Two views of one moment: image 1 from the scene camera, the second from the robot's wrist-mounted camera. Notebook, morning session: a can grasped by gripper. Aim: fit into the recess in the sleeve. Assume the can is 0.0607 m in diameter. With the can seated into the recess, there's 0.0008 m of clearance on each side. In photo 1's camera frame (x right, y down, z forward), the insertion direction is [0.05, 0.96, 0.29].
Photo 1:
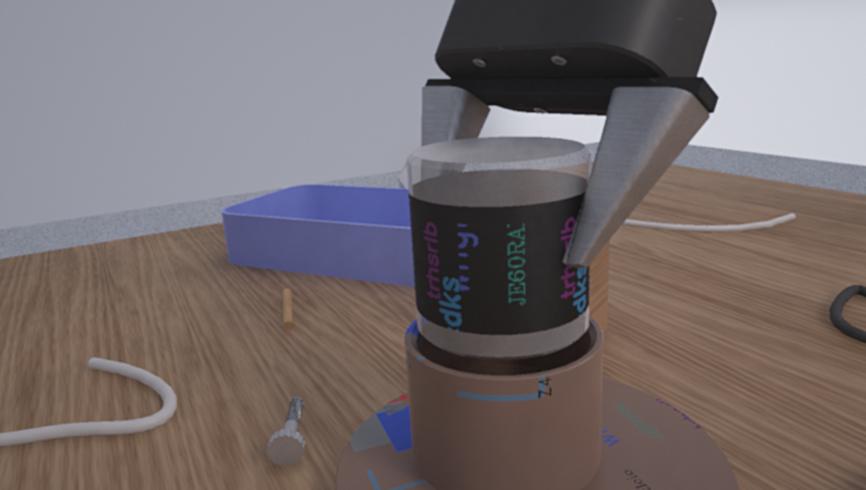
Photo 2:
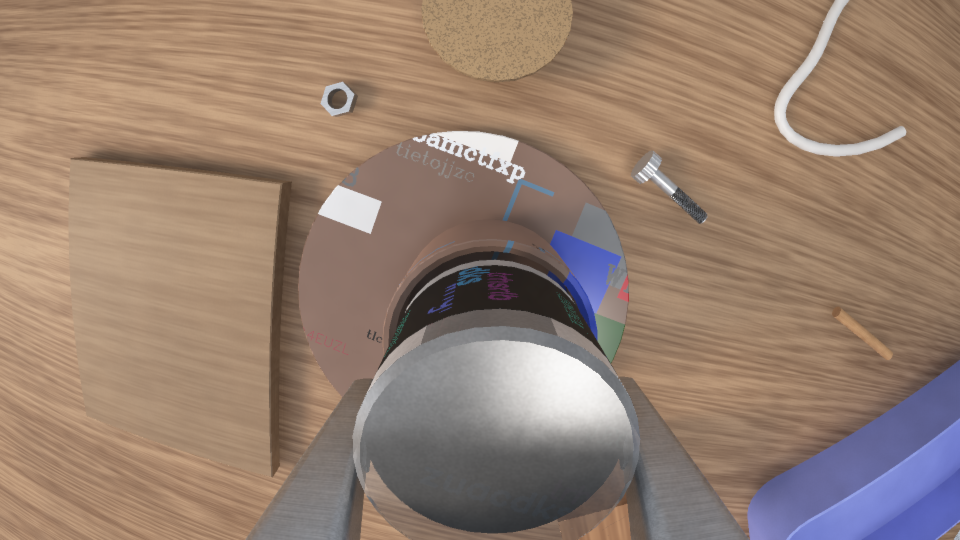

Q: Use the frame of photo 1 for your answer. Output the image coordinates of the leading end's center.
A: (502, 323)
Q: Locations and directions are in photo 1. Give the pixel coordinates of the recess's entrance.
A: (502, 331)
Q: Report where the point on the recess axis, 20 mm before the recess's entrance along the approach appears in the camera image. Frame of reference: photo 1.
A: (500, 278)
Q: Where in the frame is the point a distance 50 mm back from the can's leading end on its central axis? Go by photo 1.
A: (498, 186)
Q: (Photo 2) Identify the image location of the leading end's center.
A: (492, 351)
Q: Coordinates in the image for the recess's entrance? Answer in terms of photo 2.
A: (490, 347)
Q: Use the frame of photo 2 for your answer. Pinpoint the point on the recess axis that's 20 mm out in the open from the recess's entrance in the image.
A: (491, 373)
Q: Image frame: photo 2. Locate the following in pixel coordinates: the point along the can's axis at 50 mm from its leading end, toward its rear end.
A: (495, 435)
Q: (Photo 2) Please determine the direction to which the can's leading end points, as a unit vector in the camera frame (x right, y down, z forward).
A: [0.00, -0.23, 0.97]
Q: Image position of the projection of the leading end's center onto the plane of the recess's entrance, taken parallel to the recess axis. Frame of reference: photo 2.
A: (491, 348)
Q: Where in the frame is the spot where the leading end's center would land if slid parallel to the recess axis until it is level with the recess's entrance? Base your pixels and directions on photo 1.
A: (502, 330)
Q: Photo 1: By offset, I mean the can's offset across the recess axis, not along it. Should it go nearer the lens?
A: Yes
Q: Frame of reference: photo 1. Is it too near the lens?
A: No
